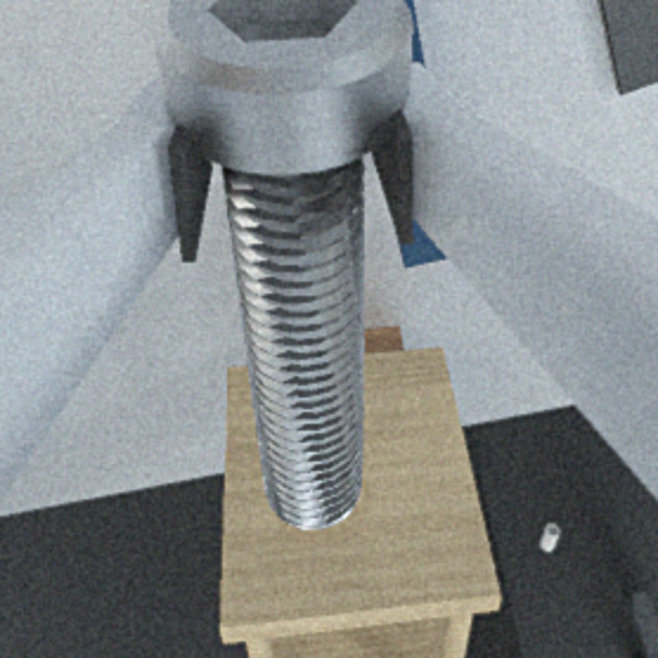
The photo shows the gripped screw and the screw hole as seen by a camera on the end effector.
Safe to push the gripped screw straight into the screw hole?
No. Move the gripped screw 1 mm right and 5 mm farther from the camera. Then guide it straight in.
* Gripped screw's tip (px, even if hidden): (314, 483)
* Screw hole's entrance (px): (321, 497)
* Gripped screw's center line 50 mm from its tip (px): (303, 321)
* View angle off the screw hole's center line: 28 degrees
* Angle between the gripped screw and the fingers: 72 degrees
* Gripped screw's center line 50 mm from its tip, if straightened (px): (302, 322)
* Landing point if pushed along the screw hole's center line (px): (316, 521)
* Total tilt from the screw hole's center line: 0 degrees
